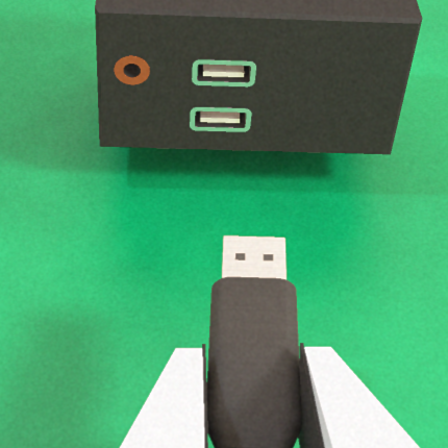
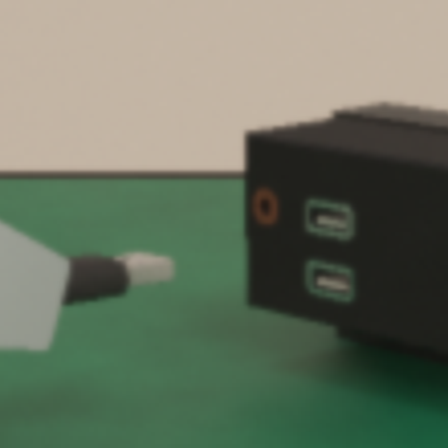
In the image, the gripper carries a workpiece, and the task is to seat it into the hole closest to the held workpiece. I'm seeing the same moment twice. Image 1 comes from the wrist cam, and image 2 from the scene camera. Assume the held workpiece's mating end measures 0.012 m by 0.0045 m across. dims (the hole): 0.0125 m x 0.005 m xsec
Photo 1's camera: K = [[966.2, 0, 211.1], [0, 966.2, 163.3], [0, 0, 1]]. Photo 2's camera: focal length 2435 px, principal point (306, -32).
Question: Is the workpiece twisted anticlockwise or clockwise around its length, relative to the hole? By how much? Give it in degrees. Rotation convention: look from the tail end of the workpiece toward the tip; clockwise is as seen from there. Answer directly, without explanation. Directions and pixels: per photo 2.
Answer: Anticlockwise, 3 degrees
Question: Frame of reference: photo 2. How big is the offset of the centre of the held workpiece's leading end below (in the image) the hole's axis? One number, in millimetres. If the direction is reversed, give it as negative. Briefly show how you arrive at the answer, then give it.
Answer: Tip at (156, 266), hole at (329, 219)
Gap along the axis ≈ 53.2 mm
Pushed straight in, it lands at (343, 229)
Its miss has a component of 12.4 px toward the bottom of the picture
Scale that way ≈ 4.51 px/mm
Offset = 12.4 / 4.51 = 2.7 mm
So: 2.7
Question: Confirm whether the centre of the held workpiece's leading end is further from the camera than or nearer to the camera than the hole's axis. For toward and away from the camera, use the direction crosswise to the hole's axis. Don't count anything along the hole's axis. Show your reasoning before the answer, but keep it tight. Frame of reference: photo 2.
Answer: Photo 2: tip at (156, 266), hole at (329, 219)
Photo 1: tip at (253, 243), hole at (223, 73)
Let g be the gap along the axis, d the offset away from photo 2's camera, and s the offset downward in photo 2
s ≈ 2.7 mm
In photo 2 it looks 37.1 mm out along the axis: 0.75 g + 0.67 d = 37.1
In photo 1 it looks 4.3 mm across the axis (right is positive): -0.99 d + 0.17 s = 4.3
Solving: g = 52.9 mm, d = -3.9 mm
So: Nearer
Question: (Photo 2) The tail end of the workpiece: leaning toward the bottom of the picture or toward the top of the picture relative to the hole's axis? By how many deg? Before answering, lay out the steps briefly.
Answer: Tip at (156, 266)
20 mm back along its center line: (76, 279)
If it were straight, that would be at (79, 282)
The difference has a component of 2.8 px toward the top of the picture
At about 4.97 px/mm, that's 2.8 / 4.97 = 0.6 mm
Its tail end leans asin(0.6 / 20) = 2° that way, so its tip points toward the bottom of the picture
So: Up, 2 degrees
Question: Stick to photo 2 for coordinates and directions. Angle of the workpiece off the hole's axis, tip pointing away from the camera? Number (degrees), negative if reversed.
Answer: -3
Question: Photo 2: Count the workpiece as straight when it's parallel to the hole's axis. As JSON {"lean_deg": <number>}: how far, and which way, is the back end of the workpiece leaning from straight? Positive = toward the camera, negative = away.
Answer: {"lean_deg": -3}
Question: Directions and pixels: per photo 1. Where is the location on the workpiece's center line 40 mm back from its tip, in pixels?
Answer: (253, 419)
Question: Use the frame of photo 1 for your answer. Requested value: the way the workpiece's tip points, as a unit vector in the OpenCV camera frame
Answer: [0.03, -0.65, 0.76]
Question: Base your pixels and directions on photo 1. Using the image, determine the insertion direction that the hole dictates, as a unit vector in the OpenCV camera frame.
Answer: [-0.02, -0.67, 0.74]
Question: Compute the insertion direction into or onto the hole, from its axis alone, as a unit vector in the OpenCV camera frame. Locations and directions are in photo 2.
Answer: [0.74, -0.07, 0.67]
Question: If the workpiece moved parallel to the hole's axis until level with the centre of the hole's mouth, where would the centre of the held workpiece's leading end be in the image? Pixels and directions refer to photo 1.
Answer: (242, 79)
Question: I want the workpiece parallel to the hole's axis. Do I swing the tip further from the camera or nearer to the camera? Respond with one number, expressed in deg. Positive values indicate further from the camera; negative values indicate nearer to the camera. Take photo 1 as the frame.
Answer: -1
